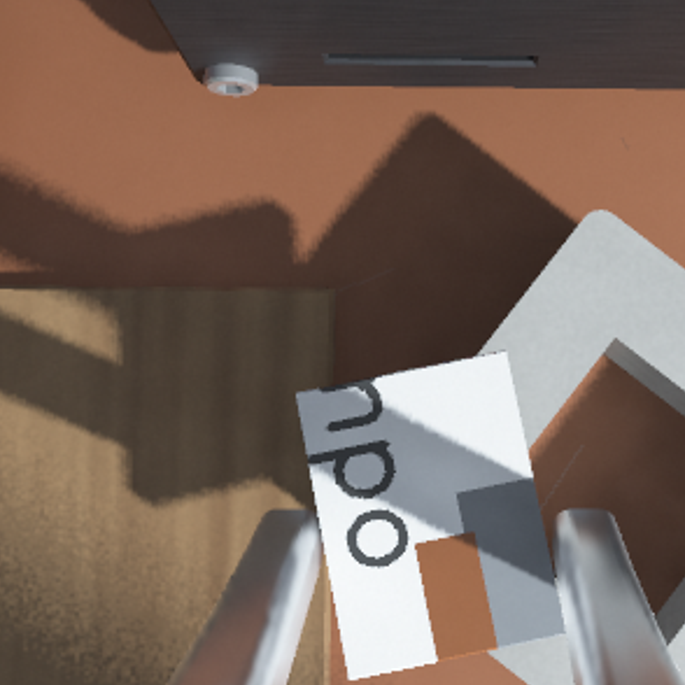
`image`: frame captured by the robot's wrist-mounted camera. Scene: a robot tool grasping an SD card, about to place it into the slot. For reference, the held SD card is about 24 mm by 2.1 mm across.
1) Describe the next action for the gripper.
Tilt the SD card's tail end 11.5 degrees to the left and 4.8 degrees away from the viewer, pivoting on its leading end. Move the SD card 3 mm to the right and 3 mm away from the viewer. Then push it straight in.
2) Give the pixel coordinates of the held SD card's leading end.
[401, 372]
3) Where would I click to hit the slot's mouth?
[430, 60]
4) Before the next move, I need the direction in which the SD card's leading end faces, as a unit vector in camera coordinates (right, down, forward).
[-0.20, -0.97, 0.14]
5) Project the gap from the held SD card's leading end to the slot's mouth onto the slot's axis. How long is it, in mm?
37 mm
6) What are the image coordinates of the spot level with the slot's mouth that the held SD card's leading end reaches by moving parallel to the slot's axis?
[402, 49]
